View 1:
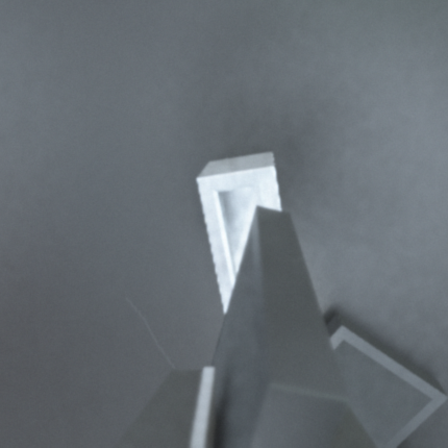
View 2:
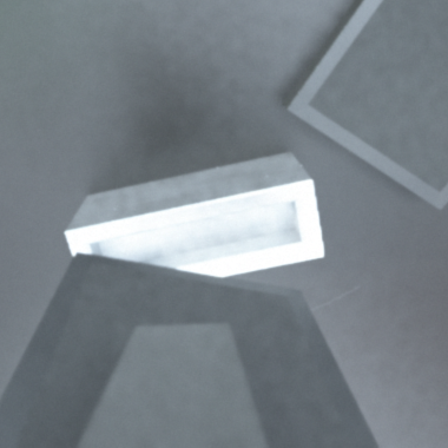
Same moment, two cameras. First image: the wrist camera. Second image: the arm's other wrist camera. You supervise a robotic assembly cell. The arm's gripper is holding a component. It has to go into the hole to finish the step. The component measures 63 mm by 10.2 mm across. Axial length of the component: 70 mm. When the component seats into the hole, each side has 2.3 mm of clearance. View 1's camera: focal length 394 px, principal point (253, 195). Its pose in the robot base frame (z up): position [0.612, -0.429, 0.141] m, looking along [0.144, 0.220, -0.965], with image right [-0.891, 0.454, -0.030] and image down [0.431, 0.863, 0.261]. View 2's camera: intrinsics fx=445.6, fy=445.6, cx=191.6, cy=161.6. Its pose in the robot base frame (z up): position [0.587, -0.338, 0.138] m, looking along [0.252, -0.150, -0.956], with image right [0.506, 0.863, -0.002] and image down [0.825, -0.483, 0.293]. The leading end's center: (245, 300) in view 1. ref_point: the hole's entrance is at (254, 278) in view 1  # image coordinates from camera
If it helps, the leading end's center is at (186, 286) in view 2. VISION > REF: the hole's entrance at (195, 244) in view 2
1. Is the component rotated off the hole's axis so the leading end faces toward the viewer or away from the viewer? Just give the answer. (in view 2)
away
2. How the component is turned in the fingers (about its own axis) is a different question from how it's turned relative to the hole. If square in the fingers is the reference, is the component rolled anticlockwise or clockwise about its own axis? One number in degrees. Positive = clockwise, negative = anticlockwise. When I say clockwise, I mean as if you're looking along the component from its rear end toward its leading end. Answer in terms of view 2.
13.9
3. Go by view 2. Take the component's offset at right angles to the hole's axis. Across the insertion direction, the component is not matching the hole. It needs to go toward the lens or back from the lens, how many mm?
Toward the lens, 2.2 mm.
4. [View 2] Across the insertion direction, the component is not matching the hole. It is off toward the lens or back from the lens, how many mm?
Back from the lens, 2.2 mm.
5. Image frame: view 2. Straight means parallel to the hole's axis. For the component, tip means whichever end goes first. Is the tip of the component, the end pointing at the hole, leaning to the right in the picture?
No
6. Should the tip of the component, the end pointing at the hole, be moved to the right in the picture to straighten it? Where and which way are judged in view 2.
Yes
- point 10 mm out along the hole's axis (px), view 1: (253, 291)
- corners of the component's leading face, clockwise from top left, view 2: (76, 250), (300, 289), (291, 320), (71, 284)
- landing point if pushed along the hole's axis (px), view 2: (187, 250)
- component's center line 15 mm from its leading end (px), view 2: (187, 318)
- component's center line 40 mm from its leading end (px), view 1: (245, 401)
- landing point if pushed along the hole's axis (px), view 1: (248, 271)
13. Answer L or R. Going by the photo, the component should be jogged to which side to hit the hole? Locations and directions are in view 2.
R
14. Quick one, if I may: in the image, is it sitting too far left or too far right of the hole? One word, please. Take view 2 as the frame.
left
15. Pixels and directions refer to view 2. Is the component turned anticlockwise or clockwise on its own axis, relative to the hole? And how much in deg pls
clockwise, 24.4°
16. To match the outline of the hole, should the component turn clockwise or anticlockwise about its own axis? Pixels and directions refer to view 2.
anticlockwise
